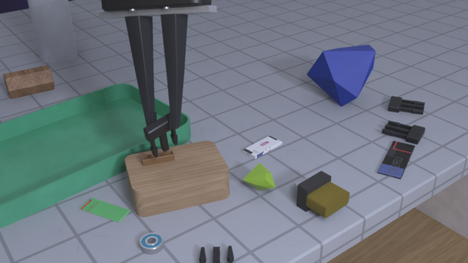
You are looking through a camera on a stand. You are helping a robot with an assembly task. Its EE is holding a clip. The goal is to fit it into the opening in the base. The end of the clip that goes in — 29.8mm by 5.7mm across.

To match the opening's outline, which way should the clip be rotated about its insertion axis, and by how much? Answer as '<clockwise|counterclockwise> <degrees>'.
clockwise 21
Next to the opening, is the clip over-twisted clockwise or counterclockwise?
counterclockwise
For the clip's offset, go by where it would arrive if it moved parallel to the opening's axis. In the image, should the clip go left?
Yes
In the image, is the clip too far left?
No
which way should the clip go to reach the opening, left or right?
left
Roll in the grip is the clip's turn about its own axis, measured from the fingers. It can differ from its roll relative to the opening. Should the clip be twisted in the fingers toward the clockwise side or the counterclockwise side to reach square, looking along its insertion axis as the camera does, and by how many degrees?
the counterclockwise side, 36 degrees
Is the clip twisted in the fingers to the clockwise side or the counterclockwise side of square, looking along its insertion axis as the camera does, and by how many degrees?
the clockwise side, 36 degrees
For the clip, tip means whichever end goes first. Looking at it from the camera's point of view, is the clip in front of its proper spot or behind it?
front
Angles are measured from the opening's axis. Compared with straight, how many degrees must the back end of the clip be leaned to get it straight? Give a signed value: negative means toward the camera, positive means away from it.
+22°
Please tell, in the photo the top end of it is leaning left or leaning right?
left
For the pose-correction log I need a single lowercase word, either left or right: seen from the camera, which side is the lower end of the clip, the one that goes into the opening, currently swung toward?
right
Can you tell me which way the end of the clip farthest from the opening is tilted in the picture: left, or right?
Left
